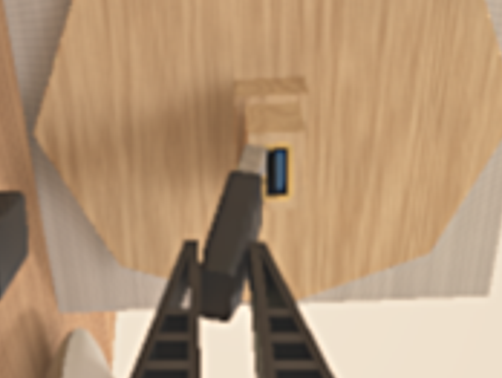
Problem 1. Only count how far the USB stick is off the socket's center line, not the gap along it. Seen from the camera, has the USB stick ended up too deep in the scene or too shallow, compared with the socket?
Too shallow
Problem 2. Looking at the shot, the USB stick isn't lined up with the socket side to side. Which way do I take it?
Right
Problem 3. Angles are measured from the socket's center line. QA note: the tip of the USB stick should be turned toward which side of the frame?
Left
